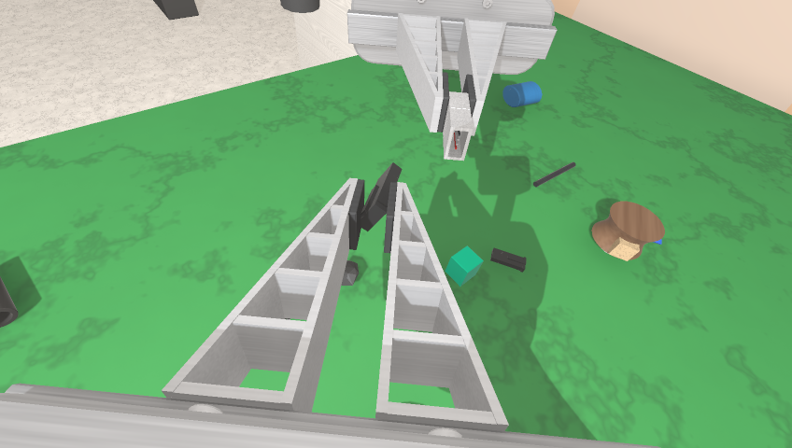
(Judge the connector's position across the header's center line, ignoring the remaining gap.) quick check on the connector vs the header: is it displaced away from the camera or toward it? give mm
away from the camera, 13.8 mm
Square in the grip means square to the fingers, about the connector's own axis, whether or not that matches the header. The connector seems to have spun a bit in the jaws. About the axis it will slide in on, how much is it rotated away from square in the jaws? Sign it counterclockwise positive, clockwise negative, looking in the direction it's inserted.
-31.2°
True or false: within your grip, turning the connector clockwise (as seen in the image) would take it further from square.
True
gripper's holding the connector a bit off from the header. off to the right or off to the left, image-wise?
to the left
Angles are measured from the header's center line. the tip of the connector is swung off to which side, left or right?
right
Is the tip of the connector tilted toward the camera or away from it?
away
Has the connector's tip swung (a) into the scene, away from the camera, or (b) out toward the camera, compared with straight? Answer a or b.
a
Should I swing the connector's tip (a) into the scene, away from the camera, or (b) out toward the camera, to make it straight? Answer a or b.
b
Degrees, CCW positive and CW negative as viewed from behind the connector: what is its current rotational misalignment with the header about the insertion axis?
-30.6°
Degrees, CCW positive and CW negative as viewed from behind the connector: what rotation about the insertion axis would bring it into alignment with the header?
30.6°
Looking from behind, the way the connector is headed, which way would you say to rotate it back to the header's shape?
Counterclockwise.
